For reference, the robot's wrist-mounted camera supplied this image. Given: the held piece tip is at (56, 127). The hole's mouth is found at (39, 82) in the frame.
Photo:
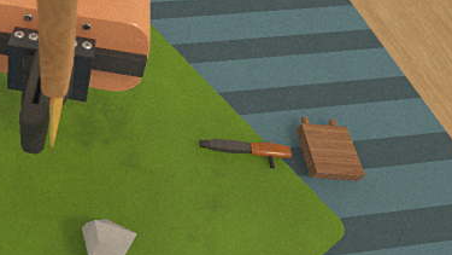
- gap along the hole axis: 1 mm
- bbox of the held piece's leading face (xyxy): [51, 108, 61, 147]
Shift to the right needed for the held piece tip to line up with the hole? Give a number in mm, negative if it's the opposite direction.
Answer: -8
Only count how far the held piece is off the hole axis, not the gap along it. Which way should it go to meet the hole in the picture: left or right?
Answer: Left
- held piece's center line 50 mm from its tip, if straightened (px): (61, 60)
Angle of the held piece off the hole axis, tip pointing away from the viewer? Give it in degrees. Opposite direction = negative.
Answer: +6.9
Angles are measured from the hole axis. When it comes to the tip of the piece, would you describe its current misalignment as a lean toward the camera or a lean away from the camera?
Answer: Away
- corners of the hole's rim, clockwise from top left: (41, 63), (47, 63), (37, 103), (32, 102)
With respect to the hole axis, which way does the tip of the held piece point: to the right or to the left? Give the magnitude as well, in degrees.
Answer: right, 1.4°
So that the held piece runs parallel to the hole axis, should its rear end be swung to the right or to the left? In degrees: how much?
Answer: right, 1.4°
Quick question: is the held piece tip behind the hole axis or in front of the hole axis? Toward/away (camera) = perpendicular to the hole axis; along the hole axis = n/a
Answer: in front
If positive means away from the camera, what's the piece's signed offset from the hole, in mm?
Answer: -24 mm
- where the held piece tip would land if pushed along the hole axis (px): (56, 129)
